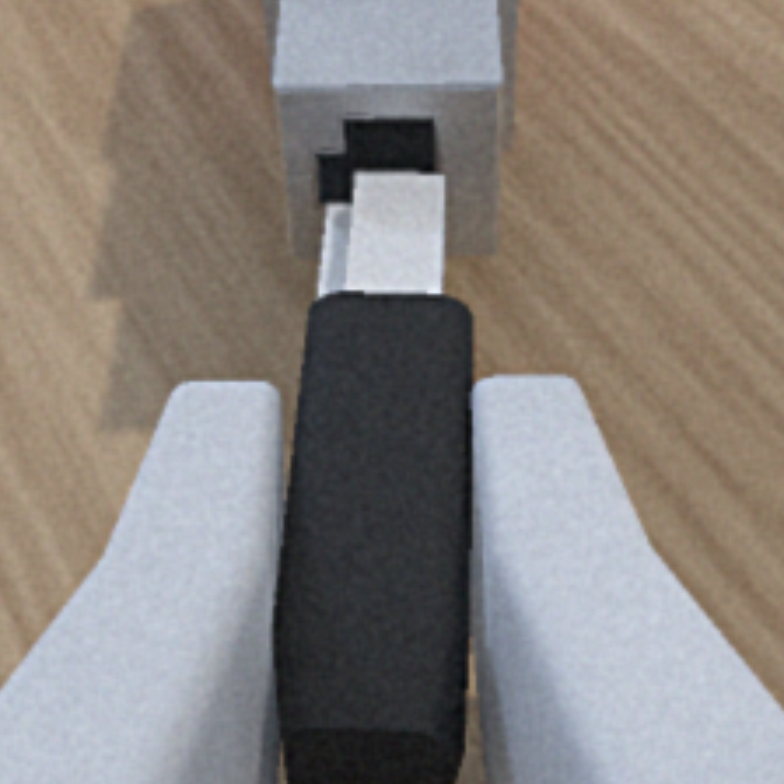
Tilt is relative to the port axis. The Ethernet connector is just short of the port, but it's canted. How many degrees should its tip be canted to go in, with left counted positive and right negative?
+2°
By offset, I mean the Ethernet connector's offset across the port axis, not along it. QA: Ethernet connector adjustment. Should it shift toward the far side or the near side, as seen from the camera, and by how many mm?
Near side, 3.2 mm
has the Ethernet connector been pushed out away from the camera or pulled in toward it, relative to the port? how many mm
pushed out away from the camera, 3.2 mm
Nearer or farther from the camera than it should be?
farther
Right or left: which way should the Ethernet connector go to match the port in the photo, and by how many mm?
Left, 0.8 mm
